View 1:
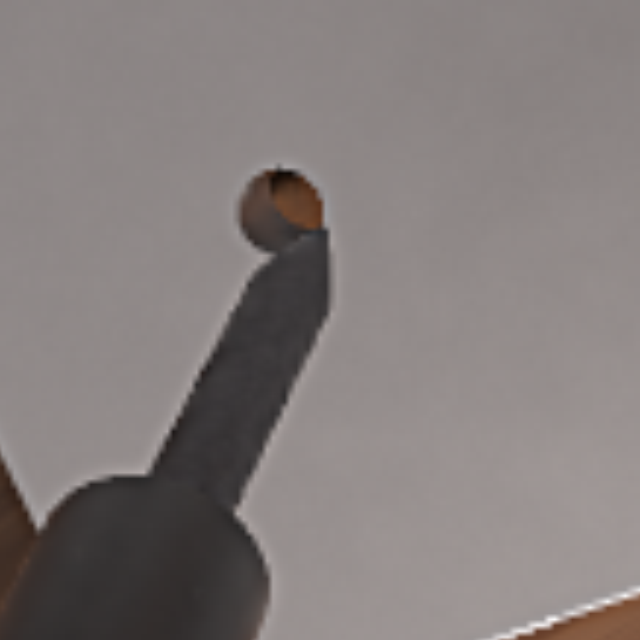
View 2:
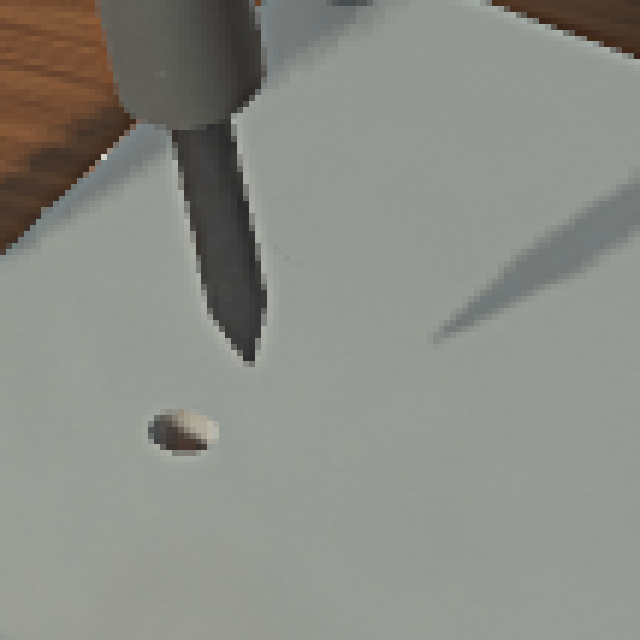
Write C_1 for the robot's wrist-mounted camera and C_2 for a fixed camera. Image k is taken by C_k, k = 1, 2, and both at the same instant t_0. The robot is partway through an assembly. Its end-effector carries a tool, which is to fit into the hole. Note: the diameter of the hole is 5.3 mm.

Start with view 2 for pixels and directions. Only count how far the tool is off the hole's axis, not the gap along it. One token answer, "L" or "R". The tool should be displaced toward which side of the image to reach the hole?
L
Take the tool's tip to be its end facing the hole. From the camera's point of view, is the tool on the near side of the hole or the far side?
The near side.
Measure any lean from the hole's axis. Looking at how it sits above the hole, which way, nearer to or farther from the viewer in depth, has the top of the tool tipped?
Toward the viewer
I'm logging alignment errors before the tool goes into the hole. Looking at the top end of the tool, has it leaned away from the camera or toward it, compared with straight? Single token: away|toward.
toward
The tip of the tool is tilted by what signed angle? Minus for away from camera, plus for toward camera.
-10°
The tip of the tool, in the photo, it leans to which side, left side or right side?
right
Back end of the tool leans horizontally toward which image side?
Left
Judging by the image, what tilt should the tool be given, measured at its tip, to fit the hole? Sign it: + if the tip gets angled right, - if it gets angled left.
-11°
